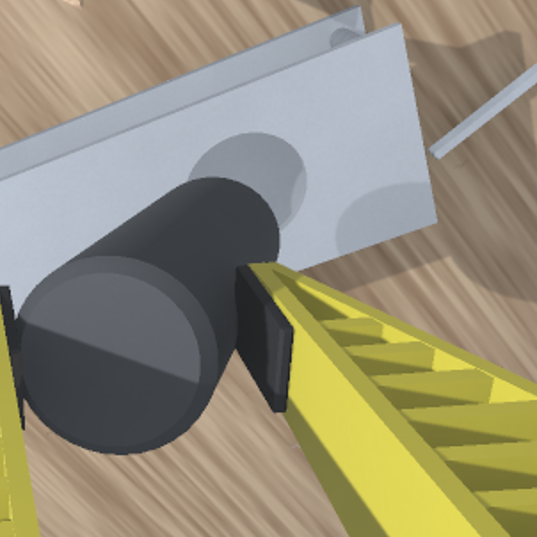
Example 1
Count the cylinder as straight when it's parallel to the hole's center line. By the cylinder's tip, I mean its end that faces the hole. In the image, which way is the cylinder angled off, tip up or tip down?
Tip down
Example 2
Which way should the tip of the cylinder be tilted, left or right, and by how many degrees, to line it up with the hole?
Left, 23.3 degrees
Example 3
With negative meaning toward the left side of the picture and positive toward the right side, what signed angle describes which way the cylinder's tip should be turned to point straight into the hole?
-23.3°
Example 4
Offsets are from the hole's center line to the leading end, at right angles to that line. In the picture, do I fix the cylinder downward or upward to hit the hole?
Fix it downward in the picture.
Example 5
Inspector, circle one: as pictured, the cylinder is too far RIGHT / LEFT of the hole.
Left
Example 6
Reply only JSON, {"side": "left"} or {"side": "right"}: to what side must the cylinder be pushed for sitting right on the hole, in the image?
{"side": "right"}
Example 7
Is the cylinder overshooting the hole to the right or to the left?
left
